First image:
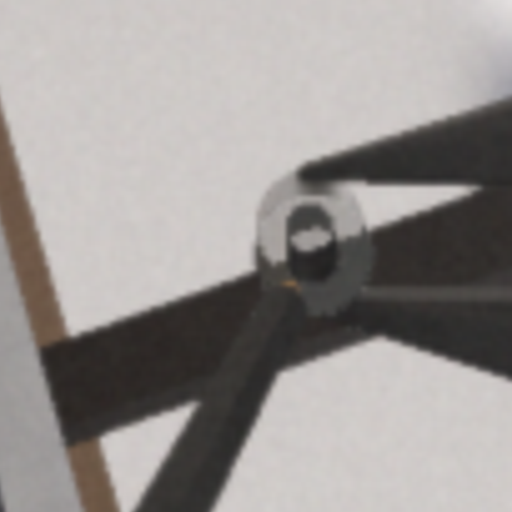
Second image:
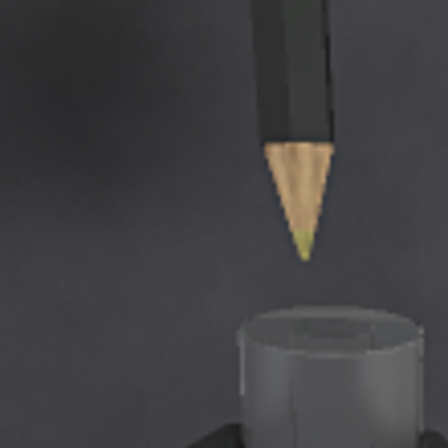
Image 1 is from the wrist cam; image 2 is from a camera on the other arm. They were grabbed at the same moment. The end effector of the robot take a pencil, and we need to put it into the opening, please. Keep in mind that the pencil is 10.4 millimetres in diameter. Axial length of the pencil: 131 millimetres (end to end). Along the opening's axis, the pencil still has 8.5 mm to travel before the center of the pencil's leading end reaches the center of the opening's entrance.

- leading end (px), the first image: (294, 286)
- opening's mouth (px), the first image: (313, 257)
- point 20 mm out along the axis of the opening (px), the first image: (316, 279)
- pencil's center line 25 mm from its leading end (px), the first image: (272, 326)
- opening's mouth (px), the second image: (332, 328)
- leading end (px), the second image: (305, 258)
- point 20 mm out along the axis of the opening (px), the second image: (331, 175)
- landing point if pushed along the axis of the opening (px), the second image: (306, 319)
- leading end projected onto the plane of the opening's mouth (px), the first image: (294, 276)

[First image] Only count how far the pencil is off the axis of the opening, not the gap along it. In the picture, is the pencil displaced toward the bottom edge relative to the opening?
Yes

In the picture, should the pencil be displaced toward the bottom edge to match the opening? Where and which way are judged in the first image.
No

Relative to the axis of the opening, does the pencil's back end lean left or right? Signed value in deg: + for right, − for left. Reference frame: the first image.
-9.9

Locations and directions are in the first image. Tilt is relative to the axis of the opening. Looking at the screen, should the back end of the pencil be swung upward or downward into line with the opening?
upward

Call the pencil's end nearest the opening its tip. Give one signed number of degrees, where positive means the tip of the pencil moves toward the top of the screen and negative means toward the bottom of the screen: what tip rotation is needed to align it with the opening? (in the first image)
-3.7
